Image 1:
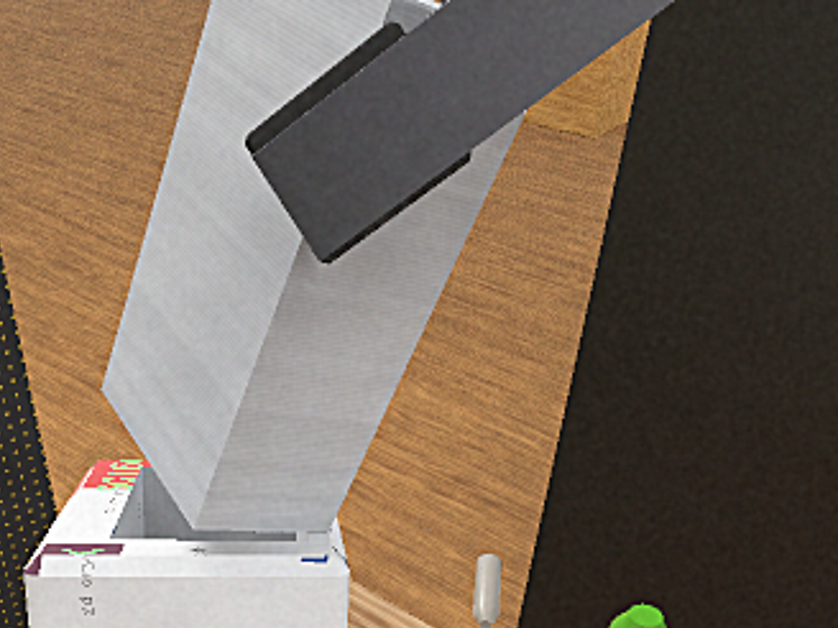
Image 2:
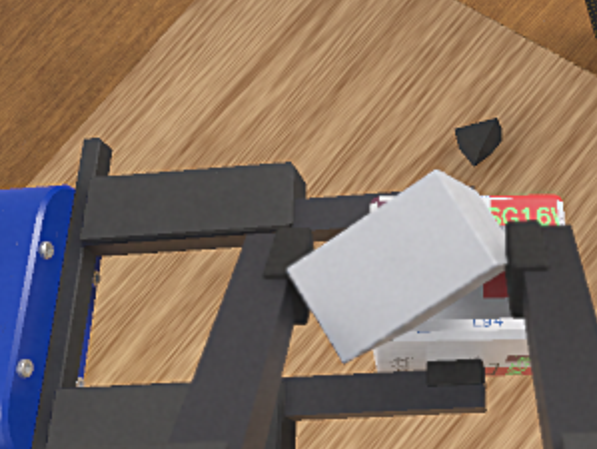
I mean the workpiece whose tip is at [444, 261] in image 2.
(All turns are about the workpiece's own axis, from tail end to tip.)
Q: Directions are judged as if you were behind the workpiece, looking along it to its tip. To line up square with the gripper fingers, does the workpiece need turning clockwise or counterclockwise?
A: clockwise
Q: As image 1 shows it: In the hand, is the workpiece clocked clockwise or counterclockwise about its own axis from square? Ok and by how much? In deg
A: counterclockwise, 31 degrees
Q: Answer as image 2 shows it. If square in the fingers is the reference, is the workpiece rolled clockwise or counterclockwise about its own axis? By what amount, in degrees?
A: counterclockwise, 31 degrees
